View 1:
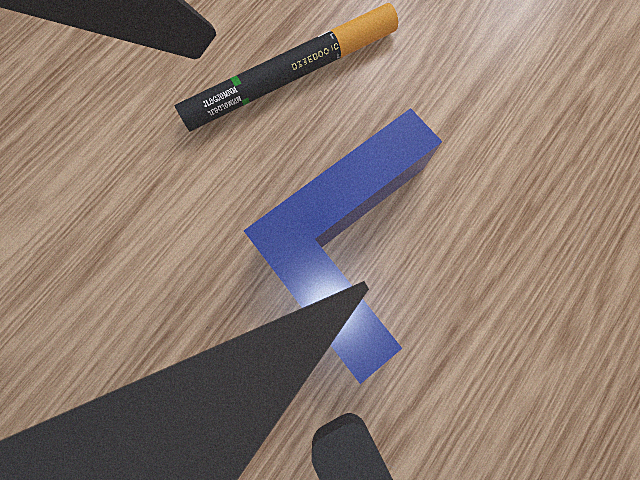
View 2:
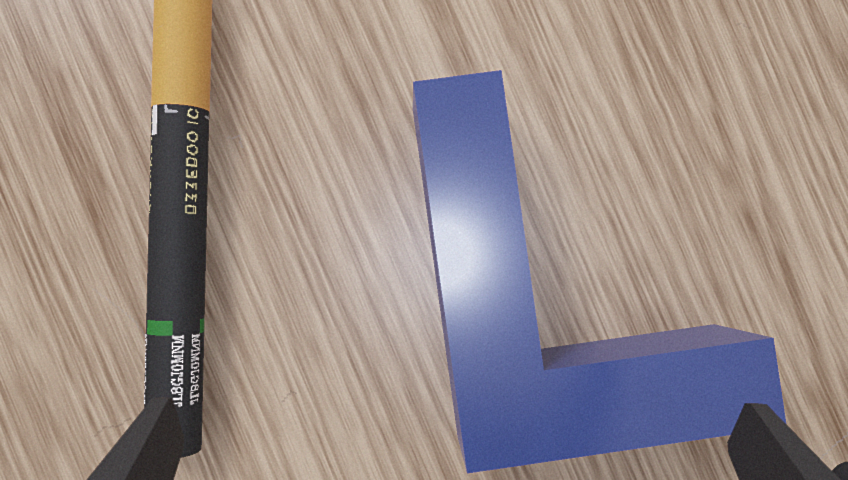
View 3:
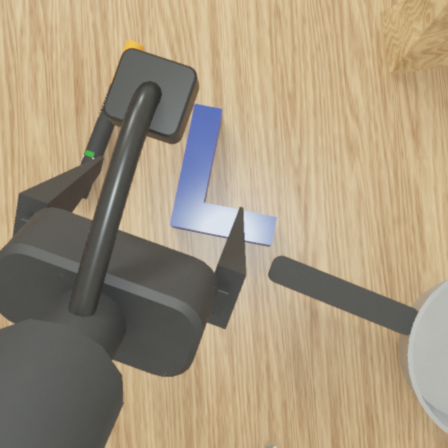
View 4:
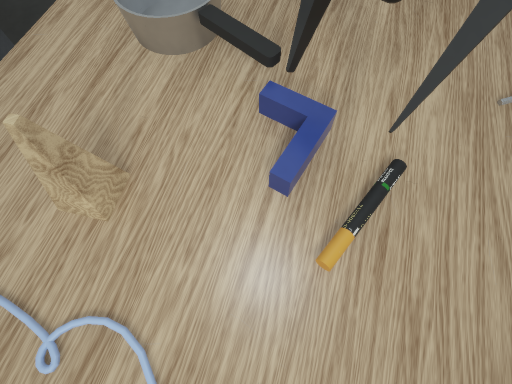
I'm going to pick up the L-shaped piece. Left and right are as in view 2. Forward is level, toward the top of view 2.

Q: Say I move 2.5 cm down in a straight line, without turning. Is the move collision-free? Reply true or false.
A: true
